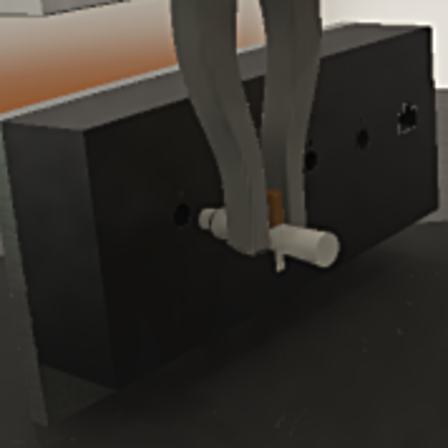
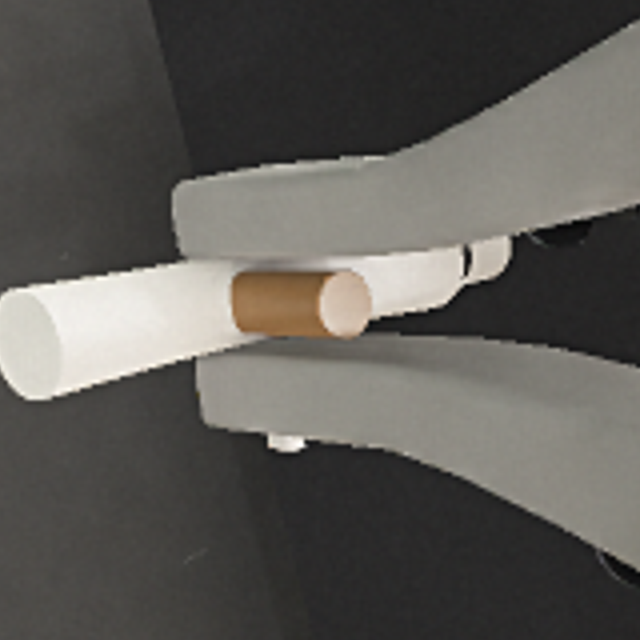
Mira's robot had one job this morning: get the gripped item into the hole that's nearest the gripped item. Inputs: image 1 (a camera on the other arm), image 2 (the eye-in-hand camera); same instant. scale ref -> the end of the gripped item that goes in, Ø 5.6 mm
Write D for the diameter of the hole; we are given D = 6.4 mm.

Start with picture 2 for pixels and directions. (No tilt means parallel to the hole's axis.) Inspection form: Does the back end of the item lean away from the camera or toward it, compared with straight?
The back end leans 3° toward the camera.

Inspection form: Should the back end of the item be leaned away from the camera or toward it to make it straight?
The back end should be leaned 3° away from the camera.

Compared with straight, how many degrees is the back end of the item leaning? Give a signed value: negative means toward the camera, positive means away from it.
-3°

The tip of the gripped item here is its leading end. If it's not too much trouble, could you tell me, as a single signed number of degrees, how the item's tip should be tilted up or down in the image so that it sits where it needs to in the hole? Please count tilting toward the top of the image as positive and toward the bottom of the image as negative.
+8°

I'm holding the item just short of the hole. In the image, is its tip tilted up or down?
Down

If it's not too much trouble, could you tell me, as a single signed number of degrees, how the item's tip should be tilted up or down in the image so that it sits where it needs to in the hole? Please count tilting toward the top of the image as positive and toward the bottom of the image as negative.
+8°
